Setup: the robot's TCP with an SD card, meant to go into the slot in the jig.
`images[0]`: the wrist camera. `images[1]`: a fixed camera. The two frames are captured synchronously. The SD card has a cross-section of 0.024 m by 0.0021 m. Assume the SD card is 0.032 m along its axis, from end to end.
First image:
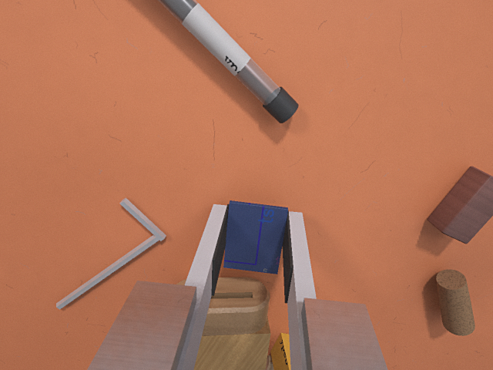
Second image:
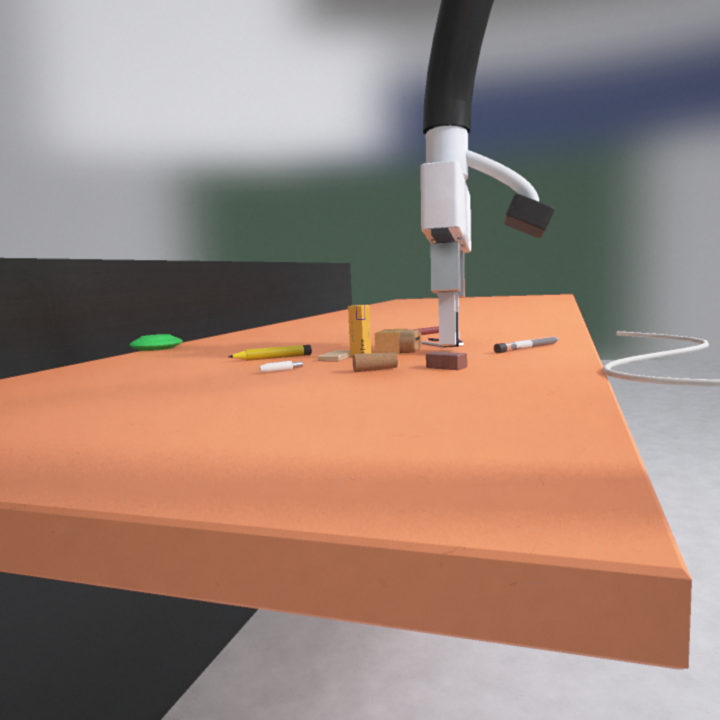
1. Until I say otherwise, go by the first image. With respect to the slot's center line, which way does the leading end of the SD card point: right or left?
Left
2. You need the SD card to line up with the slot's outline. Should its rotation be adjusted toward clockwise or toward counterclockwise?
It should be adjusted toward counterclockwise.
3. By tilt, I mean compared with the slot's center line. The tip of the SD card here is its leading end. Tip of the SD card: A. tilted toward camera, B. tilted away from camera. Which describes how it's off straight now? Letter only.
A
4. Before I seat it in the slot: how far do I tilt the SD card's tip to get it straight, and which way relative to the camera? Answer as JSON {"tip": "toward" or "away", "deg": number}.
{"tip": "away", "deg": 4}
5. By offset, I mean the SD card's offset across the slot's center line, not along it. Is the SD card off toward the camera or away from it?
away
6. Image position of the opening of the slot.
(225, 295)
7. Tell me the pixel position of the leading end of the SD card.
(250, 269)
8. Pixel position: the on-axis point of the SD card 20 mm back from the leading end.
(255, 230)
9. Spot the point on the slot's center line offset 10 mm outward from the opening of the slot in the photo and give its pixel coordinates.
(226, 278)
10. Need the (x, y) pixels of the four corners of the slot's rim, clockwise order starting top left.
(197, 293), (252, 292), (252, 297), (196, 299)
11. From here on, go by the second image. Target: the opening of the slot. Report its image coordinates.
(417, 338)
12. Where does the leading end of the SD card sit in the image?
(430, 339)
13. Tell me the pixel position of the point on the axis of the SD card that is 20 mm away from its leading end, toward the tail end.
(449, 340)
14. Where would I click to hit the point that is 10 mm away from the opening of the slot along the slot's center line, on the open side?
(426, 338)
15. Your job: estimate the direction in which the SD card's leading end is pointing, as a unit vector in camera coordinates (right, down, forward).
[-0.95, -0.06, 0.30]
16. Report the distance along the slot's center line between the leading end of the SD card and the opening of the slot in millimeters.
15.0 mm
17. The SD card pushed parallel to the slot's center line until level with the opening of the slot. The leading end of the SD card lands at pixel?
(415, 339)
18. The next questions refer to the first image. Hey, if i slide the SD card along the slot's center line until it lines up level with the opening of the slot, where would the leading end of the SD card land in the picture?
(248, 295)
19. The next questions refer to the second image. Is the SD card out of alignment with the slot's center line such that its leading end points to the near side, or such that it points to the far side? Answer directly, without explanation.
Far side
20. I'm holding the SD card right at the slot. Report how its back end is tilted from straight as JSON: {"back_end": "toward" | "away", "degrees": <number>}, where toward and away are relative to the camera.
{"back_end": "toward", "degrees": 2}
